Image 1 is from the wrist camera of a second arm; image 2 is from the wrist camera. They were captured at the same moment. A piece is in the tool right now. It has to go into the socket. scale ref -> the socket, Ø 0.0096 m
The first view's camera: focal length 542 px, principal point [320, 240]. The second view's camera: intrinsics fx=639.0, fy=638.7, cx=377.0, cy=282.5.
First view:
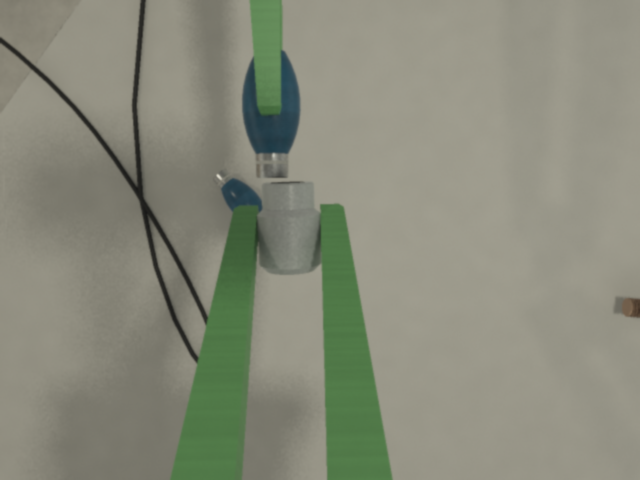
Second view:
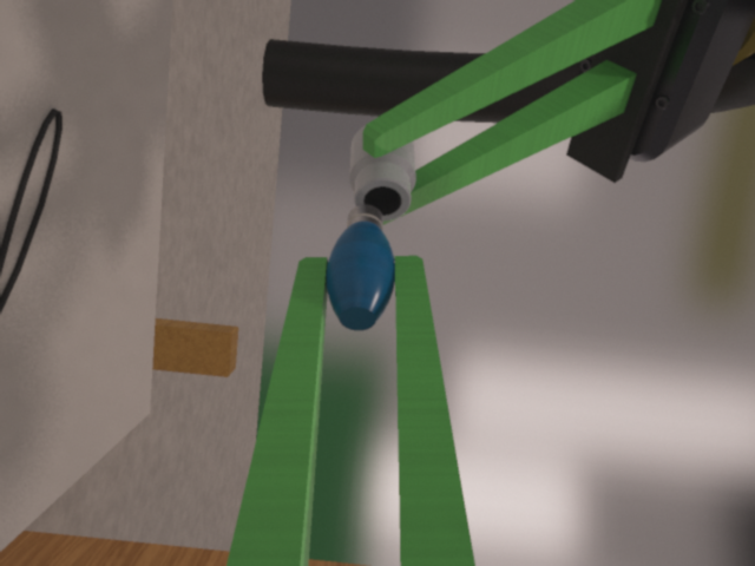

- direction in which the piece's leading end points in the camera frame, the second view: [0.04, -0.73, 0.68]
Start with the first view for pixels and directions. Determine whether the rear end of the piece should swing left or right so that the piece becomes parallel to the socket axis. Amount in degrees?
left, 1°
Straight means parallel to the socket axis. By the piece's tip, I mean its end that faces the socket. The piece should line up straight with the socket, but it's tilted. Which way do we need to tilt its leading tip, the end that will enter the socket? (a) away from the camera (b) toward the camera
a
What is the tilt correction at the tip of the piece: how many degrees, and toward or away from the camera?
2° away from the camera
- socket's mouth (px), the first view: [287, 182]
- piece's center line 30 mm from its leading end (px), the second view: [358, 306]
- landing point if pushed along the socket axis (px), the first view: [272, 182]
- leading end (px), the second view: [365, 217]
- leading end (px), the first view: [272, 177]
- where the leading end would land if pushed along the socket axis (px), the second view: [365, 214]
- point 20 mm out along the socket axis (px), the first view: [285, 106]
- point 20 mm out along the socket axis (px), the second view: [382, 258]
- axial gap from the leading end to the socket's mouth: 1 mm
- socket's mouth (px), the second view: [382, 201]
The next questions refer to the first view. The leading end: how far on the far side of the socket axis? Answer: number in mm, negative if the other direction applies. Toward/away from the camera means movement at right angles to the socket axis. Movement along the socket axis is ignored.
5
